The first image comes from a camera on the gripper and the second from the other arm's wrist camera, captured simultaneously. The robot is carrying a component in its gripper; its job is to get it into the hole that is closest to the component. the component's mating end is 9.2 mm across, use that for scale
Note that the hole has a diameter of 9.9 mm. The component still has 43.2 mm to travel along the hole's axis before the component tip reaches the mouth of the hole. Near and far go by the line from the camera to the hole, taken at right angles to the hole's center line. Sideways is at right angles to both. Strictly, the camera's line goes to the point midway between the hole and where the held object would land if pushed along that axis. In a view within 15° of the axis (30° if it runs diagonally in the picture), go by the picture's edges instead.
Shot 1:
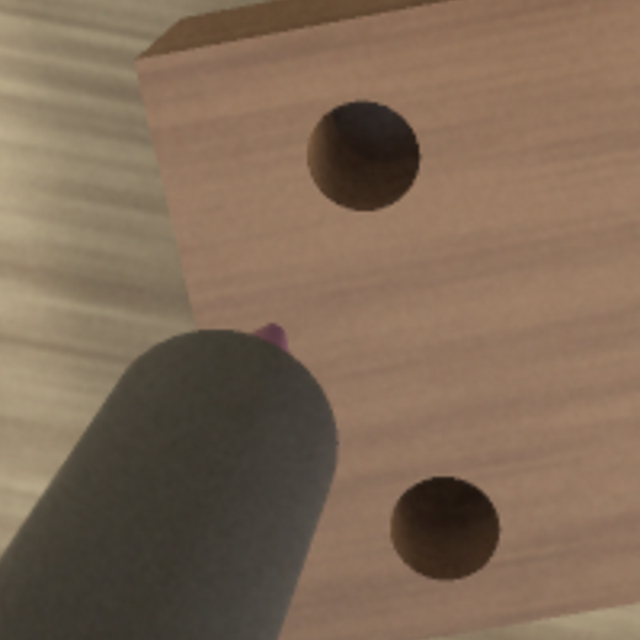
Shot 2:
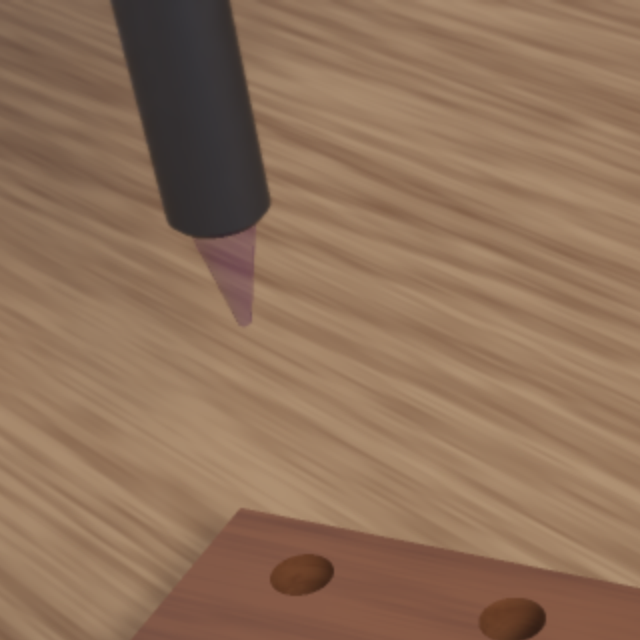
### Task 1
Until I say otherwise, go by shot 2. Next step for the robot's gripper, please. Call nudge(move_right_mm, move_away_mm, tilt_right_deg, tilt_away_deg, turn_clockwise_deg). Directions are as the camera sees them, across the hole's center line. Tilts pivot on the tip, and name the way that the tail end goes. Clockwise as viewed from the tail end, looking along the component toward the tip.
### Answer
nudge(-0.1, -0.2, 0, 0, 0)
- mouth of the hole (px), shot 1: [363, 156]
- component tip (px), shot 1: [272, 337]
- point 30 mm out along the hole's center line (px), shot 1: [307, 271]
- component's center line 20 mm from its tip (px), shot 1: [205, 472]
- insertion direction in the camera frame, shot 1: [0.03, -0.15, 0.99]
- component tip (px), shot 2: [244, 322]
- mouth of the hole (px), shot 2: [302, 574]
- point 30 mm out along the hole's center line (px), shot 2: [263, 407]
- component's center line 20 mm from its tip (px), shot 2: [212, 180]
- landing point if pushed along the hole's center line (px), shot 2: [302, 573]
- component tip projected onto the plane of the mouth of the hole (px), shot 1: [362, 154]
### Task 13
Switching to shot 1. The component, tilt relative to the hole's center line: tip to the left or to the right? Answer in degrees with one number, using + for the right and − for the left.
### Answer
0.1
